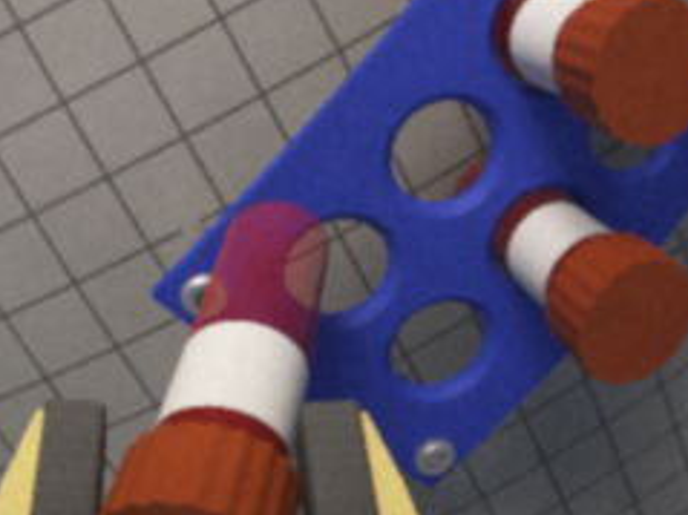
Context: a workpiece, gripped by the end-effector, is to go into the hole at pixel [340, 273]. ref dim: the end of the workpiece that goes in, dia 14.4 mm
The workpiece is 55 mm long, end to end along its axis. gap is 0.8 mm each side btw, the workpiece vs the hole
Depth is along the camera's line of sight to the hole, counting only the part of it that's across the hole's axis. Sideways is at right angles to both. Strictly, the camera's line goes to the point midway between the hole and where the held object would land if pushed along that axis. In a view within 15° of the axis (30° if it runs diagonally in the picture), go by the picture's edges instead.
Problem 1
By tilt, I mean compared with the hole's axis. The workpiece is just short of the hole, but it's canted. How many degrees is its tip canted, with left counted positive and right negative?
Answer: -20.0°

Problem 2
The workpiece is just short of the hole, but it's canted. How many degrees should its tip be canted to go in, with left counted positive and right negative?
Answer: +20.0°

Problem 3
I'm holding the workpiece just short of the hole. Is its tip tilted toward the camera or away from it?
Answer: Toward the camera.

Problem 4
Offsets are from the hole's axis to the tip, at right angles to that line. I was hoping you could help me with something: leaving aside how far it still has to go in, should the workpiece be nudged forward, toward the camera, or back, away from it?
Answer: back

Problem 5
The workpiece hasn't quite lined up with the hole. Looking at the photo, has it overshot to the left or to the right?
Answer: It has overshot to the left.

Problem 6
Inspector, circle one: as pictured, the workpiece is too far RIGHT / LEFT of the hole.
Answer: Left
